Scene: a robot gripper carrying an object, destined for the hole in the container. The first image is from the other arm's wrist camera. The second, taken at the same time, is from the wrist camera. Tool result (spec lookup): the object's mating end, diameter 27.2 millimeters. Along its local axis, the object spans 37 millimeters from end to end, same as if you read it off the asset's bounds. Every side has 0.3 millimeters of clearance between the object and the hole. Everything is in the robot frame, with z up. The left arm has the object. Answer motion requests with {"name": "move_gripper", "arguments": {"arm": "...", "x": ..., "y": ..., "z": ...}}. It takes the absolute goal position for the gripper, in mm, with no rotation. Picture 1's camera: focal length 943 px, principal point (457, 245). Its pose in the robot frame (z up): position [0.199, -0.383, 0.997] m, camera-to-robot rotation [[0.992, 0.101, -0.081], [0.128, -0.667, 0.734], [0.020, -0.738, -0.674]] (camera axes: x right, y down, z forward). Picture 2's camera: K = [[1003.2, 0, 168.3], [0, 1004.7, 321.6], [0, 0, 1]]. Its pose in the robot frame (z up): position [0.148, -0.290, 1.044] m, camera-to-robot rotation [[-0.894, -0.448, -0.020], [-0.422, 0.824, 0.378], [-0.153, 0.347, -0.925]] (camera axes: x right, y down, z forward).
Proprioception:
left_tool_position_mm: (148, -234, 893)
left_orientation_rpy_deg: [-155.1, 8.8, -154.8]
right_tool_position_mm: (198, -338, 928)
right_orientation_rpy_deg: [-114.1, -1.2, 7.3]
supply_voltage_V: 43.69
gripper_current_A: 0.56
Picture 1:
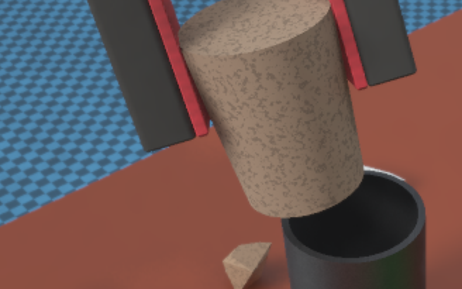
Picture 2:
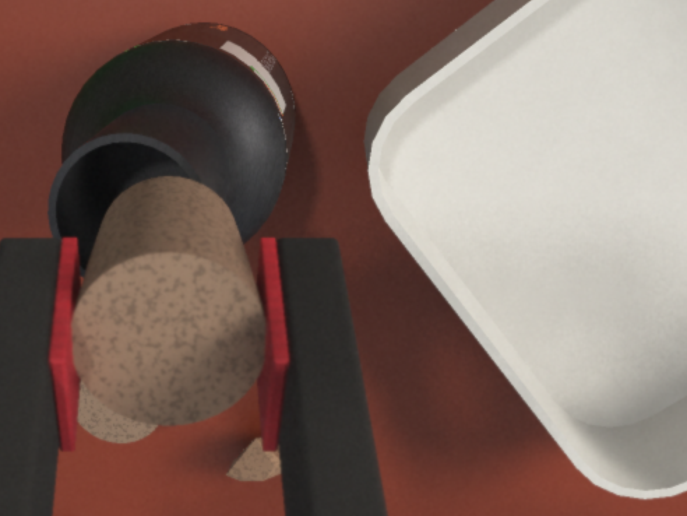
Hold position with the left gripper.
{"name": "move_gripper", "arguments": {"arm": "left", "x": 148, "y": -234, "z": 893}}
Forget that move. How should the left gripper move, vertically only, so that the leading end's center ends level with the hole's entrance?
{"name": "move_gripper", "arguments": {"arm": "left", "x": 148, "y": -234, "z": 884}}
